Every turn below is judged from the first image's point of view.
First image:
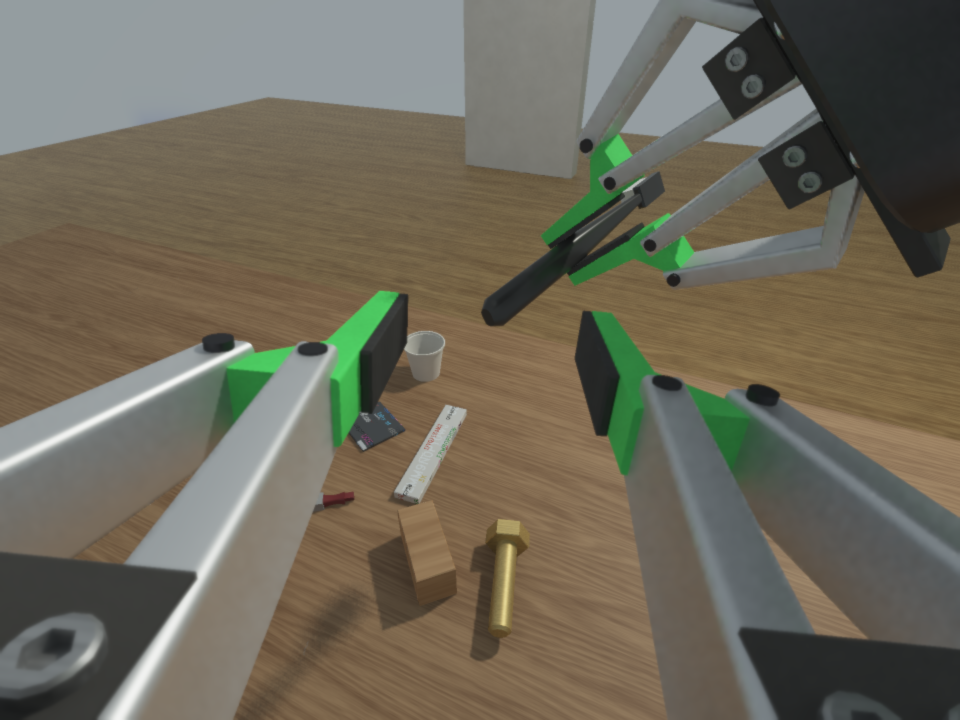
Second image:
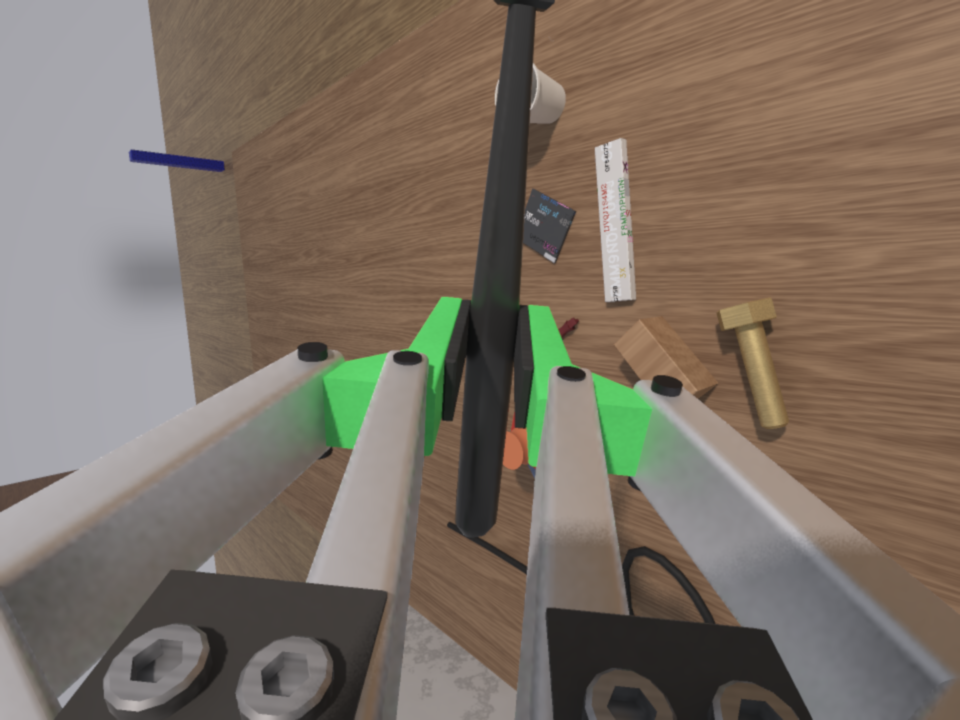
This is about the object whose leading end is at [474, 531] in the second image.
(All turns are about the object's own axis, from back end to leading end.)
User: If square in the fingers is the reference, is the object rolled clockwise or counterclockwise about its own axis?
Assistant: clockwise
